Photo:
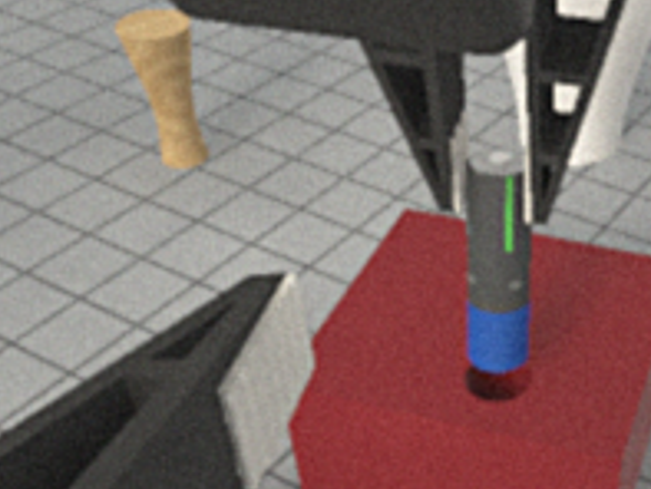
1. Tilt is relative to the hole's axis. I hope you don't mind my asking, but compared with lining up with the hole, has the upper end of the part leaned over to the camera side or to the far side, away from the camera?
Far side
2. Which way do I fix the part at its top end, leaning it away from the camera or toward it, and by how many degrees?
Toward the camera, 8°
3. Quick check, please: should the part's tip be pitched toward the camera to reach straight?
No
